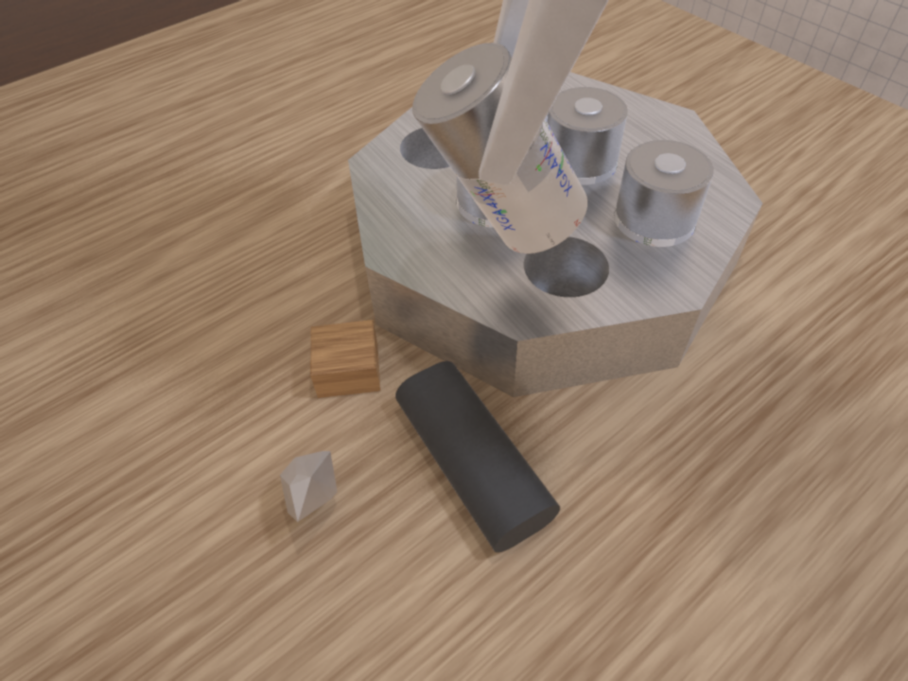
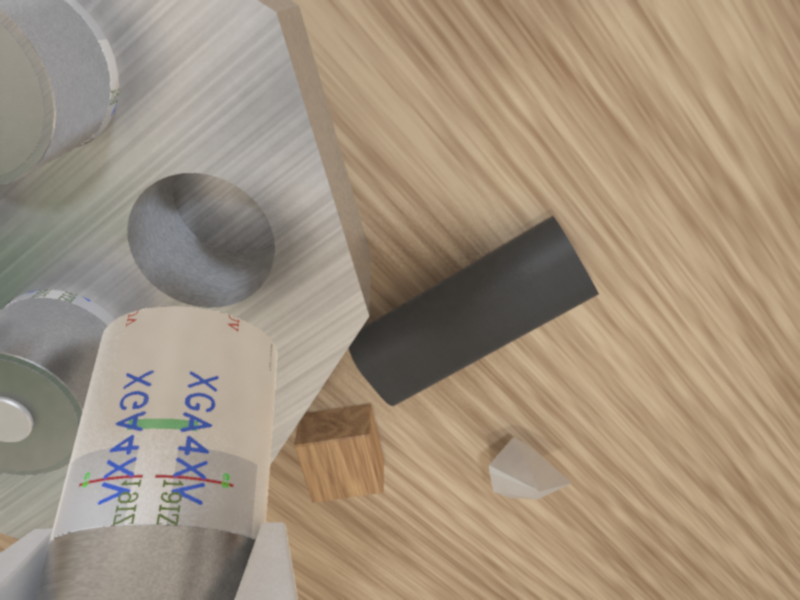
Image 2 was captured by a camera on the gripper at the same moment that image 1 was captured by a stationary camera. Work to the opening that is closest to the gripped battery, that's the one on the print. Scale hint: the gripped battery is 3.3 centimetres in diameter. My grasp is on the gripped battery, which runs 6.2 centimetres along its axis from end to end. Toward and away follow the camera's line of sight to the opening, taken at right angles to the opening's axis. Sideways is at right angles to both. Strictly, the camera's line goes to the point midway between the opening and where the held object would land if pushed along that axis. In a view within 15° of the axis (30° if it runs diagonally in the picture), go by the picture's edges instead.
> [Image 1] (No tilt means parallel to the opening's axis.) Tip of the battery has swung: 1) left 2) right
2
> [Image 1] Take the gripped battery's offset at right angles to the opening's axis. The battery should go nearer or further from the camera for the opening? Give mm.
Further, 5.5 mm.
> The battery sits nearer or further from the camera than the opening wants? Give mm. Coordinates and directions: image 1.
Nearer, 5.5 mm.
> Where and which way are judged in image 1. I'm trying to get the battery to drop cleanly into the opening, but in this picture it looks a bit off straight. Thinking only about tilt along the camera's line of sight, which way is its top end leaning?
Toward the camera
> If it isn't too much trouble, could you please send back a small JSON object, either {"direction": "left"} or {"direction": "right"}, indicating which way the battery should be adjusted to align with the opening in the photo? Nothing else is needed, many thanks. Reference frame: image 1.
{"direction": "right"}
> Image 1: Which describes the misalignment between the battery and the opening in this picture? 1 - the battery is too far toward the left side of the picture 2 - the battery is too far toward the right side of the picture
1
